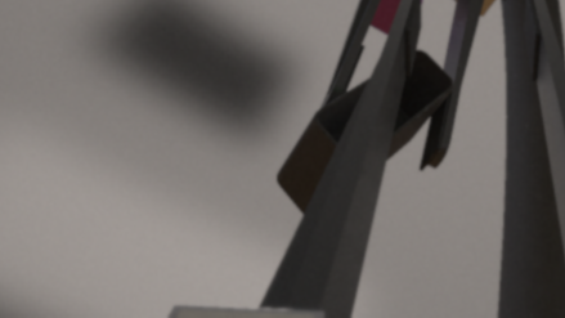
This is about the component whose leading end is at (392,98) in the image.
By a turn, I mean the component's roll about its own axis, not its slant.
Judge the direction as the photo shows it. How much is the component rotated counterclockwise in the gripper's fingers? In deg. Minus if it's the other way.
-28
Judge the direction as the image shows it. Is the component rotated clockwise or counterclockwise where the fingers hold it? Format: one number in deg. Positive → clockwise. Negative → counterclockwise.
28
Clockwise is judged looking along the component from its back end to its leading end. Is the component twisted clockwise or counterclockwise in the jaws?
counterclockwise
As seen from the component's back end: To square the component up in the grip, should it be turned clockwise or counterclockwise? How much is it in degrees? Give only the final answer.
clockwise, 28°
